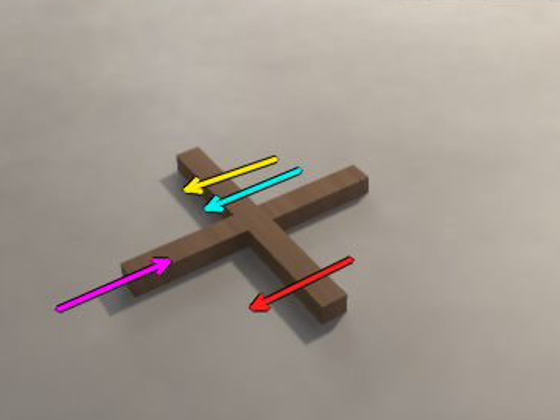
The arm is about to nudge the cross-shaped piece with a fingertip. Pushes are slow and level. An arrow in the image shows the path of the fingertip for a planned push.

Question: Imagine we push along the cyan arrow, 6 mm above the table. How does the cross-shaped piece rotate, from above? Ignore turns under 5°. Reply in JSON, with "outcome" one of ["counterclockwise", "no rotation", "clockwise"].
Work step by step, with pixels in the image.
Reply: The push goes from (299, 170) to (207, 208).
In the image, it goes mostly left.
The center of mass is at (253, 225).
The push's line passes above the center of mass.
Pushing left, above the center of mass, turns it counterclockwise.
Answer: {"outcome": "counterclockwise"}
